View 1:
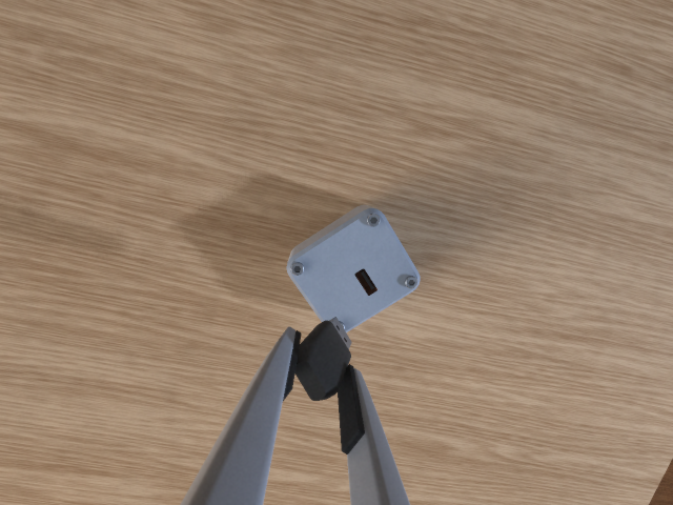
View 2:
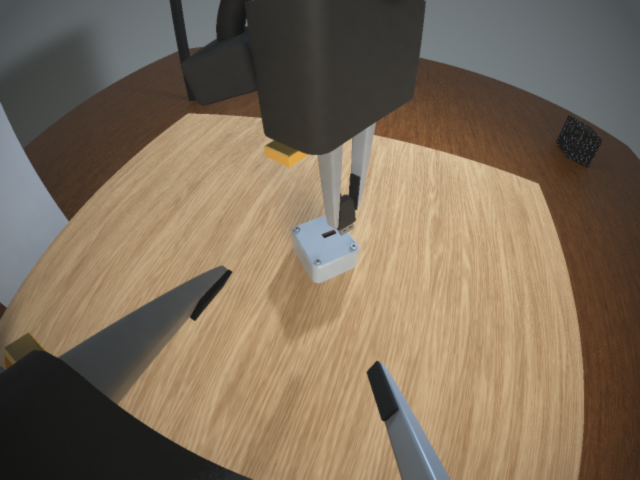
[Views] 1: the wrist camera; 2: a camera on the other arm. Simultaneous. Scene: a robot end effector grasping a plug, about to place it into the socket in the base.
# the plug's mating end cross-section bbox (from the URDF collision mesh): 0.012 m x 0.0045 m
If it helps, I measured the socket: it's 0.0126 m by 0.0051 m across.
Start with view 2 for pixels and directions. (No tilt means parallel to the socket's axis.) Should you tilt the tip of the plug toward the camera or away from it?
toward
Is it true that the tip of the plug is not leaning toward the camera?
Yes
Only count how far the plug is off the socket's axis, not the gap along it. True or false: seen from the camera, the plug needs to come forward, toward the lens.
False
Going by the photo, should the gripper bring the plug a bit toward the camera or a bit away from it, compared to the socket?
A bit away from the camera, 13.5 mm.
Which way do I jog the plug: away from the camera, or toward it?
away
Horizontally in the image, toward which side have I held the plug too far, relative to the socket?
The right.
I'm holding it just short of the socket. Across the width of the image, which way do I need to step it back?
To the left.
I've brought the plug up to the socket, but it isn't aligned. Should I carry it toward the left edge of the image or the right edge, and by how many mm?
The left edge, 13.7 mm
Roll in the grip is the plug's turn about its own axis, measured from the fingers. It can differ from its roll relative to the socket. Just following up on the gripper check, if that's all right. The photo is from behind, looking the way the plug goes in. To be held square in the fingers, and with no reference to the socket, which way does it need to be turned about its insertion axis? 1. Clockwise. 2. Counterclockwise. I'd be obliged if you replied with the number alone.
2
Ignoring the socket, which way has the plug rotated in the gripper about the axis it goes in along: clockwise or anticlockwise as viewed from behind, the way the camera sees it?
clockwise
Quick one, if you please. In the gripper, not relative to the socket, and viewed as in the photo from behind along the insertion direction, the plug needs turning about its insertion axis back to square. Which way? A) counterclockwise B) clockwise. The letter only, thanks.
A
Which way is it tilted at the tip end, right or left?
right
